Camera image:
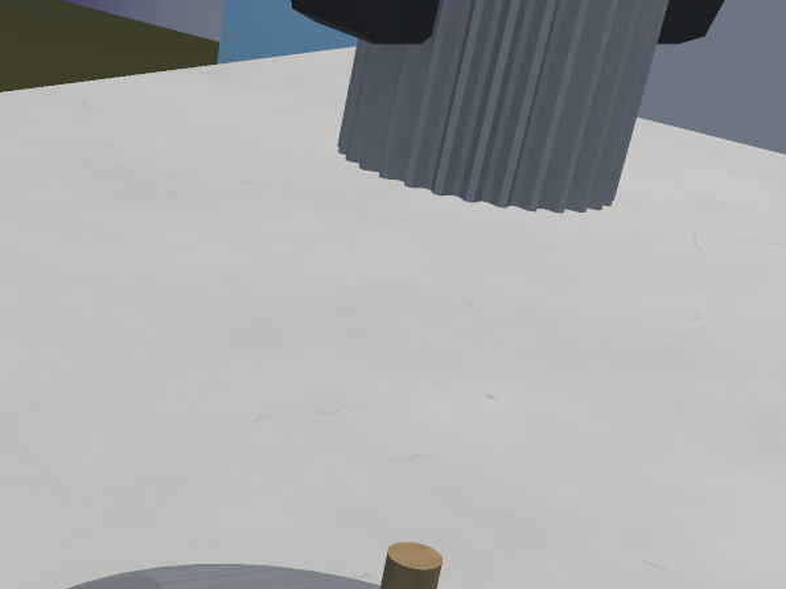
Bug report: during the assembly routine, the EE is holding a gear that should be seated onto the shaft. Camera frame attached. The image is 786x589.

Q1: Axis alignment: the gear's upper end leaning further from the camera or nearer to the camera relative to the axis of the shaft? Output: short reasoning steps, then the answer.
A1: Bottom at (474, 171)
10 mm back along its center line: (499, 62)
If it were straight, that would be at (496, 62)
The difference has a component of 0.5 px further from the camera
At about 1.89 px/mm, that's 0.5 / 1.89 = 0.3 mm
Its upper end leans asin(0.3 / 10) = 2° that way, so its bottom points nearer to the camera
Final answer: Further
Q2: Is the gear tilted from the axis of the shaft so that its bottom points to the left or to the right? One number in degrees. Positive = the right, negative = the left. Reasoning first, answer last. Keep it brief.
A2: Bottom at (474, 171)
10 mm back along its center line: (499, 62)
If it were straight, that would be at (496, 62)
The difference has a component of 3.4 px to the right
At about 11.2 px/mm, that's 3.4 / 11.2 = 0.3 mm
Its upper end leans asin(0.3 / 10) = 2° that way, so its bottom points to the left
Final answer: -2
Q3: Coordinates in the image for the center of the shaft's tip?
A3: (415, 555)
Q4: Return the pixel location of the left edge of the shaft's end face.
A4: (387, 549)
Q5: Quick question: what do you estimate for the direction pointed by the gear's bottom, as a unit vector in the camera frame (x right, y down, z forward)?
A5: [-0.15, 0.89, 0.42]
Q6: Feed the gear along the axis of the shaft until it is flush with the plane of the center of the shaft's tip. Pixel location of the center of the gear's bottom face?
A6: (398, 549)
